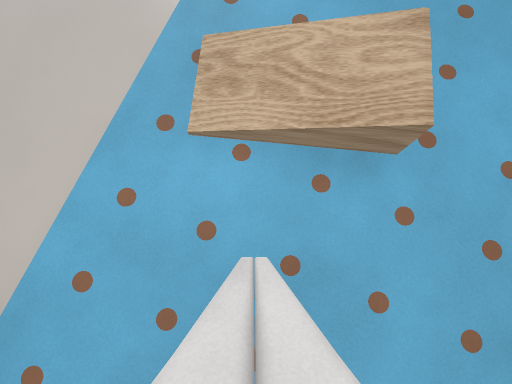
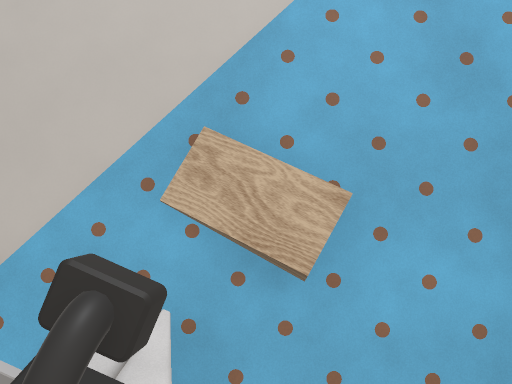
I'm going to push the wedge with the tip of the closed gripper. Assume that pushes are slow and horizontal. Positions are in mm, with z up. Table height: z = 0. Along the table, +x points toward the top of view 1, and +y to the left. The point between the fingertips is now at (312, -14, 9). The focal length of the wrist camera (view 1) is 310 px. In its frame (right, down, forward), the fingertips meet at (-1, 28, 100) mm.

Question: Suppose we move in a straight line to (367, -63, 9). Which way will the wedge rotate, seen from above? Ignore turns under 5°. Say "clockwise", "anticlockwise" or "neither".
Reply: anticlockwise
